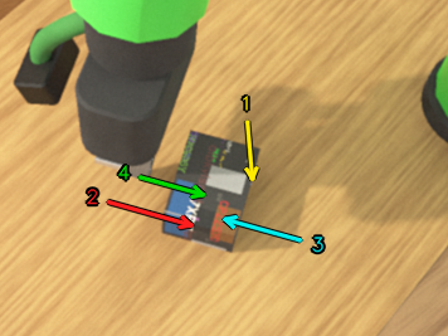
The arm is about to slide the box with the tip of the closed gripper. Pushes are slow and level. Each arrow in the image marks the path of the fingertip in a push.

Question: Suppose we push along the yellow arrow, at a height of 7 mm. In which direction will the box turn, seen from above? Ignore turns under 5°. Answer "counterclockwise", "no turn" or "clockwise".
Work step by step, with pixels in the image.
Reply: The push goes from [247, 121] to [252, 178].
In the image, it goes mostly down.
The center of mass is at [210, 190]. Projected to the push's height, it's at [210, 196].
The push's line passes right of the center of mass.
Pushing down, right of the center of mass, turns it clockwise.
Answer: clockwise
